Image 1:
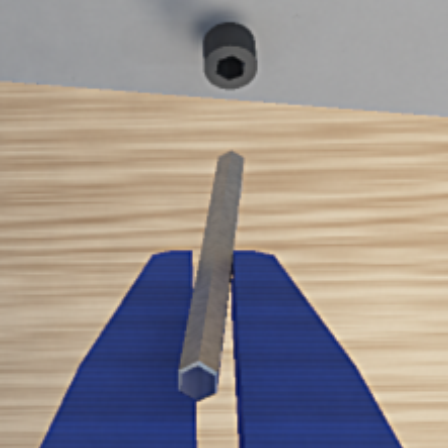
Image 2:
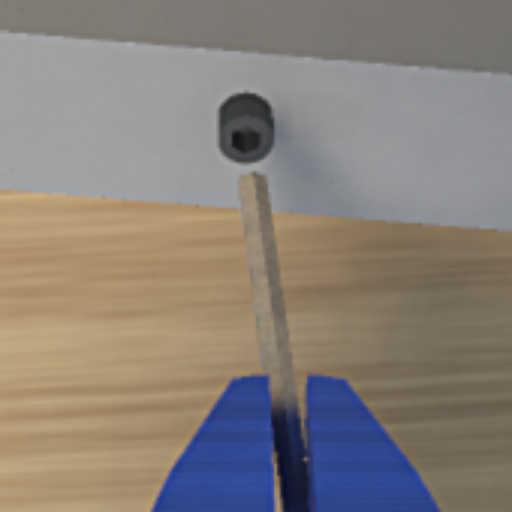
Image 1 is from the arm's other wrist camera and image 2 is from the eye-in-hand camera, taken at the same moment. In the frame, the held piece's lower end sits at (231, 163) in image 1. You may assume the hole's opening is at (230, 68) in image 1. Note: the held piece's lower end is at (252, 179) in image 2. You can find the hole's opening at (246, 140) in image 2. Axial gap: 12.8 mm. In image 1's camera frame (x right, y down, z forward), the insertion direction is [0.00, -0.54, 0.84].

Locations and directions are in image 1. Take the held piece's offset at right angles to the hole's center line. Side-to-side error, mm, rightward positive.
-0.6 mm

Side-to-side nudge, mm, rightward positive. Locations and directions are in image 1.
0.6 mm

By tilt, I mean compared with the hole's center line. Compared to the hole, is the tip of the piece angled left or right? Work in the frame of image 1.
Right.

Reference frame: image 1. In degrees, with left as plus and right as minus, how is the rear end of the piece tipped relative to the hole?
+4°

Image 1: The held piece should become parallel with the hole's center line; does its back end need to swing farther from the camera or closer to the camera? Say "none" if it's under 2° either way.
Farther

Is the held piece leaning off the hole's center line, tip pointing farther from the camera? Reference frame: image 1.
Yes

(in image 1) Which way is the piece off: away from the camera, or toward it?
away

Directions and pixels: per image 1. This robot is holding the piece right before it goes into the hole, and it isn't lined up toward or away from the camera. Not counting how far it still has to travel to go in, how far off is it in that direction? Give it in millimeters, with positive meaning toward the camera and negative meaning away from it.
-3.5 mm

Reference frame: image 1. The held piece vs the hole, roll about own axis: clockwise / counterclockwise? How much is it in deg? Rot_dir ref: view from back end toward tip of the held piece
5° counterclockwise

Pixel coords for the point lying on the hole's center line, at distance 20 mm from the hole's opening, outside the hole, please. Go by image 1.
(238, 181)

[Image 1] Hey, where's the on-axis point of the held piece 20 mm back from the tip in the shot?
(220, 234)

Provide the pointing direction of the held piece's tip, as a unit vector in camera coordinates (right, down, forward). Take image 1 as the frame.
[0.10, -0.22, 0.97]

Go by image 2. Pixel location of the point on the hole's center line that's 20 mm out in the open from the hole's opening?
(249, 249)

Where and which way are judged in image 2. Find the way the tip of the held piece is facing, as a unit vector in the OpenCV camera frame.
[-0.09, -0.82, 0.57]

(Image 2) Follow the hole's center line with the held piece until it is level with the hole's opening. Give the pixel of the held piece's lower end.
(249, 112)

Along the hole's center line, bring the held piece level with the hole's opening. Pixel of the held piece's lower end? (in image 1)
(226, 93)
